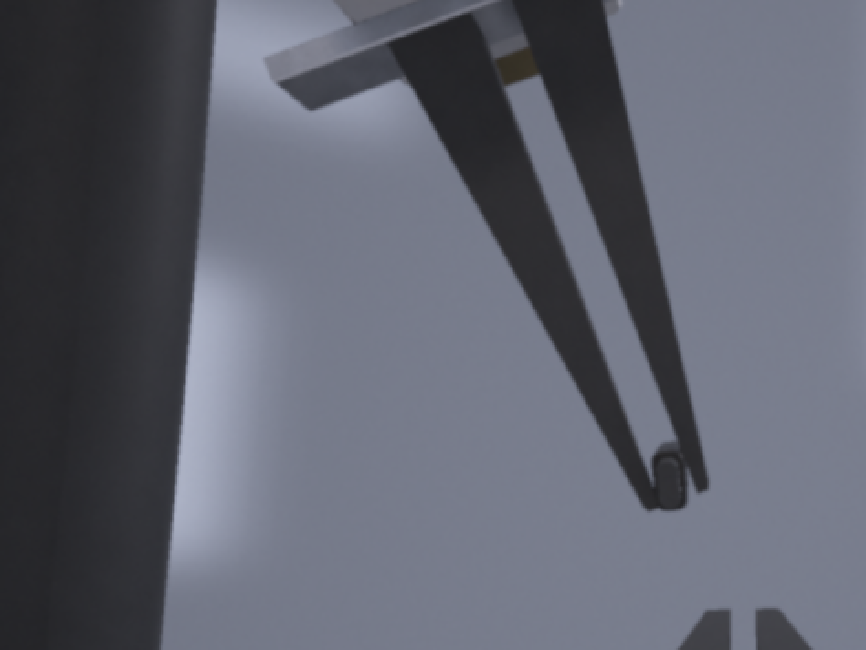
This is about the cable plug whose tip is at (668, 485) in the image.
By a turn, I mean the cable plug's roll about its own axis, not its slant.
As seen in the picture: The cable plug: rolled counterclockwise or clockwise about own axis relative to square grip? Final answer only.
Clockwise

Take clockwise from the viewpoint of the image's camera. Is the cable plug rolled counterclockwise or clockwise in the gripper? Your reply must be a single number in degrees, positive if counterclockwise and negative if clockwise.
-14.2

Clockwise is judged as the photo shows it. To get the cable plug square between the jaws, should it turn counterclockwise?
Yes
